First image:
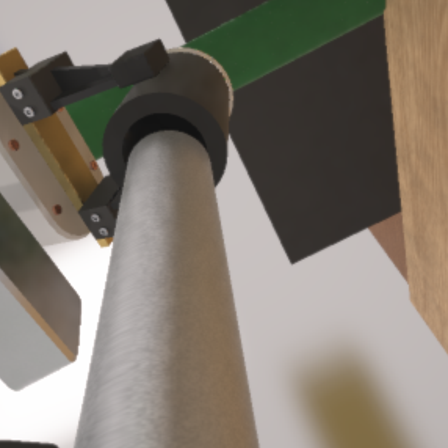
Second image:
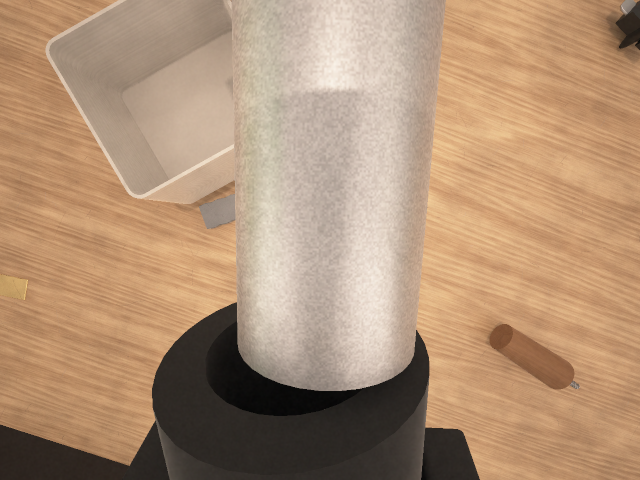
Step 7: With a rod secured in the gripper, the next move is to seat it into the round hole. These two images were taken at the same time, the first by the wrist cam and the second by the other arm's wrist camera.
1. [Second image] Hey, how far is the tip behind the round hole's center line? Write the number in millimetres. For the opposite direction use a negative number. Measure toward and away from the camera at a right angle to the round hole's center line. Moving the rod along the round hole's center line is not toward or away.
-0.9
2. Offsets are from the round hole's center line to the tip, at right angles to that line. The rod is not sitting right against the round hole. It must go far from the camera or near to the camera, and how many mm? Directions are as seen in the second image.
Far from the camera, by 0.9 mm.
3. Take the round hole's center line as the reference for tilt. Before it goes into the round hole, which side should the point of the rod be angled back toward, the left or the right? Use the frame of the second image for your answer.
It should be angled back toward the right.
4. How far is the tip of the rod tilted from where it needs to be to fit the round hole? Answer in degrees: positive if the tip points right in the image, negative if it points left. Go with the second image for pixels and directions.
-4°
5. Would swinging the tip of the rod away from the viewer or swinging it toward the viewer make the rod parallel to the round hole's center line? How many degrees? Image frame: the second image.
6° away
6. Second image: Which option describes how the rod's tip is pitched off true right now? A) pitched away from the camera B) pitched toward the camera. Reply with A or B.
B
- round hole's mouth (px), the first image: (164, 154)
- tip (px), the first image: (169, 169)
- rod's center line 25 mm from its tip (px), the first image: (169, 207)
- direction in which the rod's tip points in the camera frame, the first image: [-0.07, -0.48, 0.88]
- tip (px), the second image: (326, 333)
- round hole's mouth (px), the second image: (297, 342)
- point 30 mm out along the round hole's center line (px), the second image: (285, 165)
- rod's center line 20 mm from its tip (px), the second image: (330, 216)
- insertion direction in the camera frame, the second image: [0.03, 0.96, 0.27]
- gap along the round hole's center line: 2.0 mm
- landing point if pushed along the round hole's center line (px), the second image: (326, 343)
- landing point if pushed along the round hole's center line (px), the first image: (170, 166)
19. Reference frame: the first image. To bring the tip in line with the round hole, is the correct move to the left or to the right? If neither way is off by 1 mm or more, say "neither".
left
